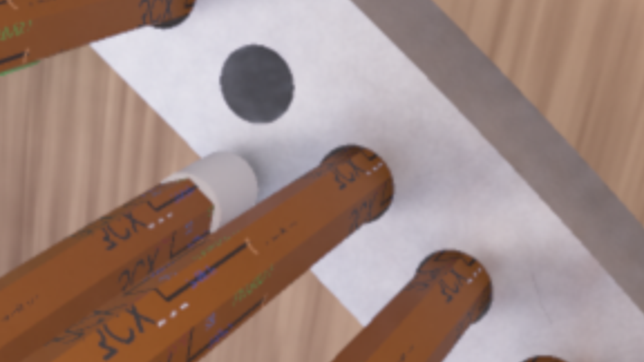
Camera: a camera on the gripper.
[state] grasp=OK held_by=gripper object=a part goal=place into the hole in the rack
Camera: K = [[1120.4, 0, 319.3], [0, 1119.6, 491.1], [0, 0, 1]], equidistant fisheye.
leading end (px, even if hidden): (229, 182)
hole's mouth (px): (256, 84)
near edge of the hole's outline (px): (289, 67)
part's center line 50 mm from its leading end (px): (24, 313)
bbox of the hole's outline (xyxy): [219, 44, 294, 124]
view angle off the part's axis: 33°
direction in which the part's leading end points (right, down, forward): [0.40, -0.51, 0.76]
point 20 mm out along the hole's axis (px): (187, 114)
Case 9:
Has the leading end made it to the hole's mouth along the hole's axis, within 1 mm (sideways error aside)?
yes
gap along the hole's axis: 0.3 mm
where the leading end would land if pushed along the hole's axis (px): (230, 182)
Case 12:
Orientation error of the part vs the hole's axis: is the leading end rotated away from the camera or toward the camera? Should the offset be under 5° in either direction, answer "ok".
ok
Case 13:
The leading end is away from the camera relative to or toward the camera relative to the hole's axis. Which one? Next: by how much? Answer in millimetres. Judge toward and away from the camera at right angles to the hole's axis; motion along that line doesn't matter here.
away, 11.5 mm
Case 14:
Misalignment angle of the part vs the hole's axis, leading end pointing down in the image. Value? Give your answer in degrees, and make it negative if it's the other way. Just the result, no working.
-1
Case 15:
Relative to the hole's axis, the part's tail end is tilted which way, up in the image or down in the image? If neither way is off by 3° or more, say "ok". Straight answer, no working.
ok
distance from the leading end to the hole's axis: 16.0 mm
